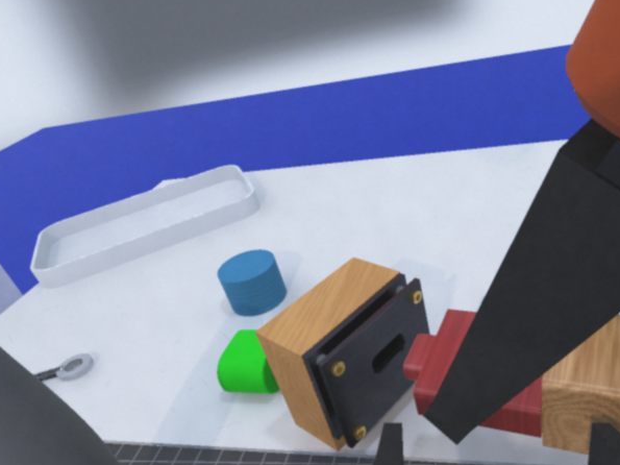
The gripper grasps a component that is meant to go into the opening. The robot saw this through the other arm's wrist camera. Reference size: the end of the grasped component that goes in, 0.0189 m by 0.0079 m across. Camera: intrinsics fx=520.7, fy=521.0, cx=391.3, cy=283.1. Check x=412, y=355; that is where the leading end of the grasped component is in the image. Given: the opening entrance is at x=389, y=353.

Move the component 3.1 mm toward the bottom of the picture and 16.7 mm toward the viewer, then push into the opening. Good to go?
Not yet. That move goes the wrong way. Tilt the component's tail end 14° toward the bottom of the picture and 12° toward the viewer, pivoting on its tip. Move the component 3.1 mm toward the bottom of the picture and 16.7 mm away from the viewer. Then push it straight in.
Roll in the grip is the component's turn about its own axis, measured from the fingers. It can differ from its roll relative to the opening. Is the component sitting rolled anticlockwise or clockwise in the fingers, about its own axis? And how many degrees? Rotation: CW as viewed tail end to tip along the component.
0°
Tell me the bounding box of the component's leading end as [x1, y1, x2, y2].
[403, 334, 420, 377]
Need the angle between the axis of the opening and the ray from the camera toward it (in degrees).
55°
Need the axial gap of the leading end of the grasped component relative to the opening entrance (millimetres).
21.5 mm
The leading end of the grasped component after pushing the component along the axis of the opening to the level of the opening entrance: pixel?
x=370, y=337
